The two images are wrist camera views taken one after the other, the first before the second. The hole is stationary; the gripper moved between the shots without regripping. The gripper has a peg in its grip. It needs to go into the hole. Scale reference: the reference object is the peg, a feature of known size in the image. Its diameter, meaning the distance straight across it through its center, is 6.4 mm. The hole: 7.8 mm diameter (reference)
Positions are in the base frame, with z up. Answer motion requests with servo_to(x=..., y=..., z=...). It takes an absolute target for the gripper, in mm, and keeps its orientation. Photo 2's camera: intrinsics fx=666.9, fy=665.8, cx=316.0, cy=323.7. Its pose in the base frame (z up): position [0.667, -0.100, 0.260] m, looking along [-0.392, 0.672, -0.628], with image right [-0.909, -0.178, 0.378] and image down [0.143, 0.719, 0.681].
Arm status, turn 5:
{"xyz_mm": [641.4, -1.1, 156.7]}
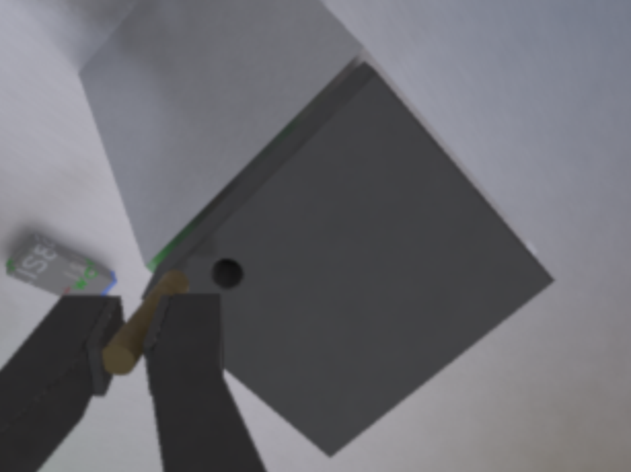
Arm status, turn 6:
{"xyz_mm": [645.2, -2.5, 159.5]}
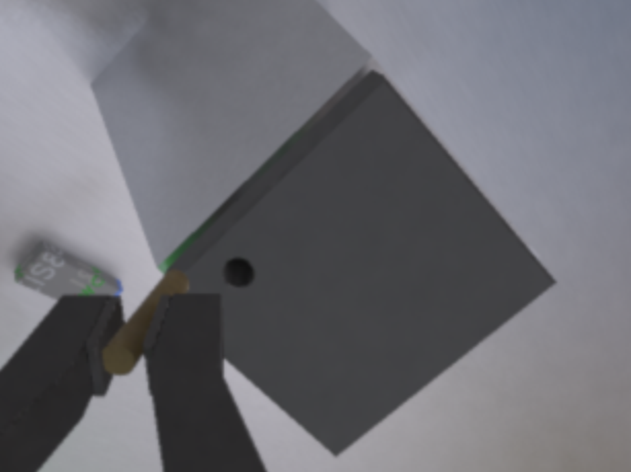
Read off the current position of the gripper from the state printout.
[645.2, -2.5, 159.5]
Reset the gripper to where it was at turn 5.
servo_to(x=641.4, y=-1.1, z=156.7)
